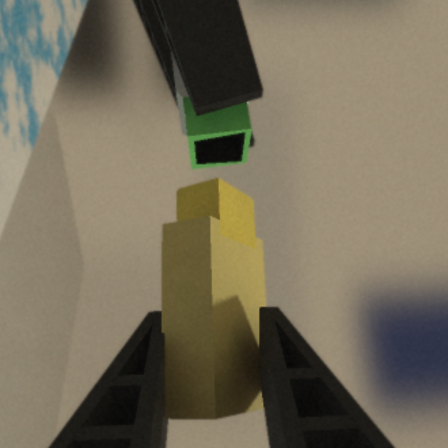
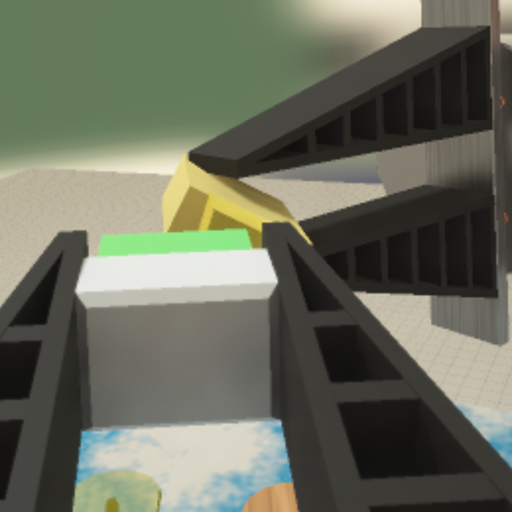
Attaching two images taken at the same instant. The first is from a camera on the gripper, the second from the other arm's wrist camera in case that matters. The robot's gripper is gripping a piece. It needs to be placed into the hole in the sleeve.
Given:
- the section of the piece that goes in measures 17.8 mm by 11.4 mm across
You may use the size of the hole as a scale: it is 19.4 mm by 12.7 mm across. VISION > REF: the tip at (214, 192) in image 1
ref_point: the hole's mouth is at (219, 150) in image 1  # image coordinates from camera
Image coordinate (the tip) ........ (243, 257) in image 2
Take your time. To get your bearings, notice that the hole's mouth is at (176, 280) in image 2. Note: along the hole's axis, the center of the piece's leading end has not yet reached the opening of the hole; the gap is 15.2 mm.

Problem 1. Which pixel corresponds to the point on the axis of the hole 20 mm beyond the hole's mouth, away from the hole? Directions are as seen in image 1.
(230, 224)
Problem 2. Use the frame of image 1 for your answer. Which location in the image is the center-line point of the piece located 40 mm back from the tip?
(220, 377)
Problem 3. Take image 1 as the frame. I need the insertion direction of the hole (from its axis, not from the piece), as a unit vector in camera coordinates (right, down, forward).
[-0.14, -0.94, 0.31]
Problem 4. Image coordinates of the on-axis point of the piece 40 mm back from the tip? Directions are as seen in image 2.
(224, 205)
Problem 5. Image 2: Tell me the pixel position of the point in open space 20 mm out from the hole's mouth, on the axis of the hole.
(174, 233)
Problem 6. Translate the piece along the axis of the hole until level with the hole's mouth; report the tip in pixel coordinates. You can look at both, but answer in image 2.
(254, 296)
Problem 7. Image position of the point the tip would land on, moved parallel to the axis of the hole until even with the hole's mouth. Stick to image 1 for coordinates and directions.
(206, 132)
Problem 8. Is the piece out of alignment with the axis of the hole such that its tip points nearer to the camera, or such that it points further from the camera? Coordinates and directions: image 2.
Nearer
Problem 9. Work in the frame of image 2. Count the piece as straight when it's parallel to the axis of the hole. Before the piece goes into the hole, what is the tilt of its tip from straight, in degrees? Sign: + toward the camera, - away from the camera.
+6°
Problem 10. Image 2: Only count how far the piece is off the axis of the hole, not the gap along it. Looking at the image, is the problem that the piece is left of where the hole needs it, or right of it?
It's right of it.
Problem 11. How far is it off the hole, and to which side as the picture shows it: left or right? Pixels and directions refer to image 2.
11.6 mm to the right
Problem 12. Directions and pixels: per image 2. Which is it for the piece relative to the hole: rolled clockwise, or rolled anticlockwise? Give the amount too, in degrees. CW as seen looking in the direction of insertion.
Anticlockwise, 28°
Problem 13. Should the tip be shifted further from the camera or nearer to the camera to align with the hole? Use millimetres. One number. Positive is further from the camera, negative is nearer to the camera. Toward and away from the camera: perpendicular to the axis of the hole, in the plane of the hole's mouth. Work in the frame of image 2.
-4.7
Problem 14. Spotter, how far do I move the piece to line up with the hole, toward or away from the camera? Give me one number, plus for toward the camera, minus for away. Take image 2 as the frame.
+4.7 mm
